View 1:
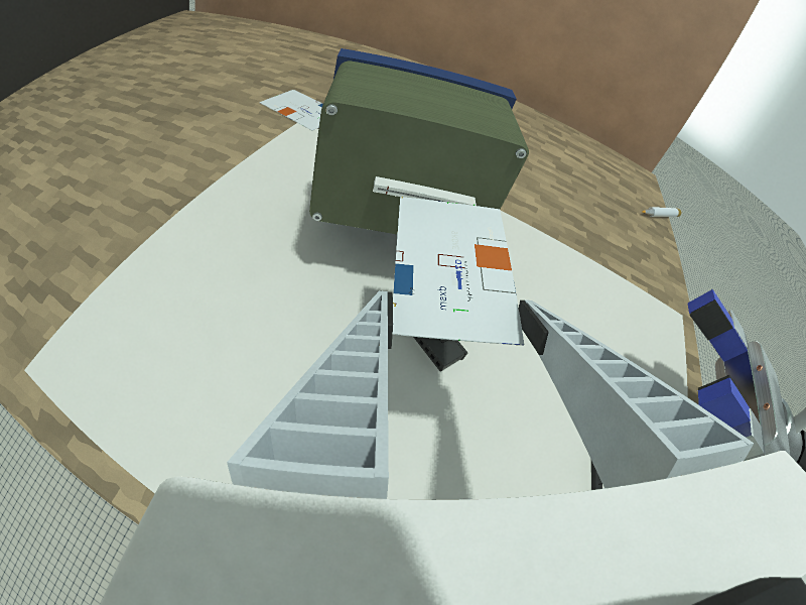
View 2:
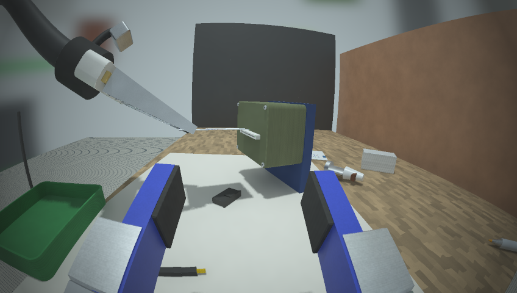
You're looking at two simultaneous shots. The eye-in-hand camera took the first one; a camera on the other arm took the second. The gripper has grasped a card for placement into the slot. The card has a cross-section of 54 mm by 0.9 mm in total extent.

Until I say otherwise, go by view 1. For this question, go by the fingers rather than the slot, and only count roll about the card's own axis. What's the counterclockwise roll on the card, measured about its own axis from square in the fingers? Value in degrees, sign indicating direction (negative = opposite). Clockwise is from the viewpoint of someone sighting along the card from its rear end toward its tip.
-1
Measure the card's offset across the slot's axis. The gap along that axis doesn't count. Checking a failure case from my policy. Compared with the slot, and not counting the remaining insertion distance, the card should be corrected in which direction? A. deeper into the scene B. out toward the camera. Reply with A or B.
A
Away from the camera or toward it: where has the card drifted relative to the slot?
Toward it
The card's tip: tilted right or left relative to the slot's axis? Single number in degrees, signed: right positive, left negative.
+1
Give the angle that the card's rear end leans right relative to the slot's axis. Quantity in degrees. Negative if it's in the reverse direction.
-1
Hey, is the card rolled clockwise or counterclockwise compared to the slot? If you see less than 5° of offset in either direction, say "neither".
Counterclockwise
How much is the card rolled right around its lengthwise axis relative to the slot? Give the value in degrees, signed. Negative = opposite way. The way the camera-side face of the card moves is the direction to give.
-7
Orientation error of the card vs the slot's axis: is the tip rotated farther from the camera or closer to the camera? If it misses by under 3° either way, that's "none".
none
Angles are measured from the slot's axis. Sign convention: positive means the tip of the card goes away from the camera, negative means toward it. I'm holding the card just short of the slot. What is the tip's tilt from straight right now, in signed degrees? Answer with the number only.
2
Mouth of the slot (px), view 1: (425, 198)
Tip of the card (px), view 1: (450, 203)
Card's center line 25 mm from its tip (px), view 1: (453, 234)
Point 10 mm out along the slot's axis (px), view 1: (425, 209)
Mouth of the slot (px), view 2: (247, 133)
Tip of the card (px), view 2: (242, 128)
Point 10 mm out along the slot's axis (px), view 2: (240, 133)
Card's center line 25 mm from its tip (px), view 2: (224, 129)
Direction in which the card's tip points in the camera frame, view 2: [0.92, -0.04, 0.39]
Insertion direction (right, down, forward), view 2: [0.91, -0.06, 0.40]
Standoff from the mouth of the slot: 11.4 mm
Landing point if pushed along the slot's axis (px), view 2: (250, 128)
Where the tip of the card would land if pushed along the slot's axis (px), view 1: (449, 190)
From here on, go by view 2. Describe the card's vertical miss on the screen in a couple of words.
Too far up
